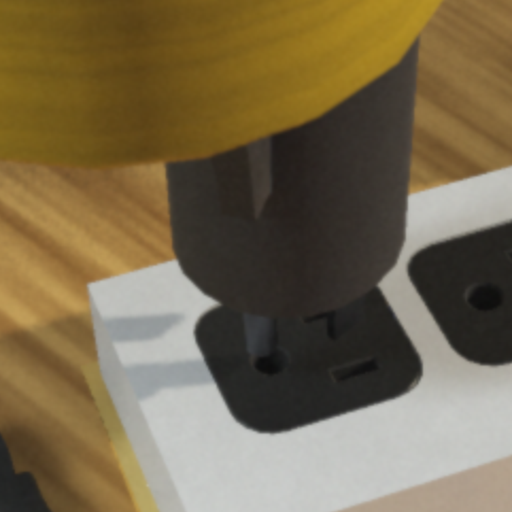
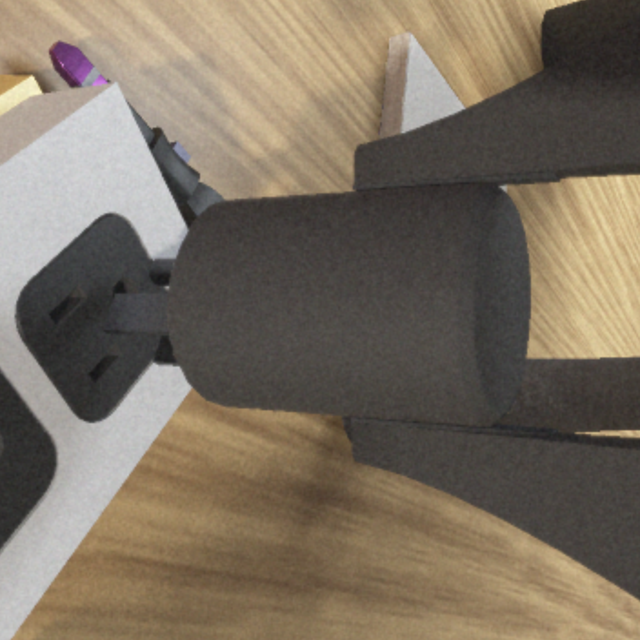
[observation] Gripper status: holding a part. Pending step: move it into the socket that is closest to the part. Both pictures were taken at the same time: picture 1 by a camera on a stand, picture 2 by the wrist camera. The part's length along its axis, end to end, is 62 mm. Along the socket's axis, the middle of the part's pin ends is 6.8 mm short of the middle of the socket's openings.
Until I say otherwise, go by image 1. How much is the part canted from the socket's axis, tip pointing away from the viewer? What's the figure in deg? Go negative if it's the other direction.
0
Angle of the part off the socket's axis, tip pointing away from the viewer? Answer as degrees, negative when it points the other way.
0
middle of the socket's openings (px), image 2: [106, 316]
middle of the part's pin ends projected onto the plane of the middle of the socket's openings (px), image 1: [290, 356]
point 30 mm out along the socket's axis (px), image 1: [307, 197]
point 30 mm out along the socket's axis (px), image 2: [254, 318]
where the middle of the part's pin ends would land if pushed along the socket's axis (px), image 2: [114, 302]
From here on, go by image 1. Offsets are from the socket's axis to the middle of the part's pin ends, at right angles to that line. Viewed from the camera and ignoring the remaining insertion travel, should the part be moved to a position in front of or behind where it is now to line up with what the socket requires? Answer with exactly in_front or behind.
behind
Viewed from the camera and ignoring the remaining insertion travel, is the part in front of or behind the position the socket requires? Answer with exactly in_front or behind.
in_front
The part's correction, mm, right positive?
2.6 mm
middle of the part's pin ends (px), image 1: [289, 325]
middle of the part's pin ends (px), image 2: [145, 302]
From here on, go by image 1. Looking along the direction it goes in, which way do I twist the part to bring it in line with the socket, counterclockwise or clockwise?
Twist it 25° clockwise.
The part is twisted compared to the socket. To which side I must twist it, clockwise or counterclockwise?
Clockwise
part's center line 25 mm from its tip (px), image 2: [272, 303]
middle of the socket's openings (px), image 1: [307, 348]
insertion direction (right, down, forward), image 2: [-0.91, -0.01, 0.42]
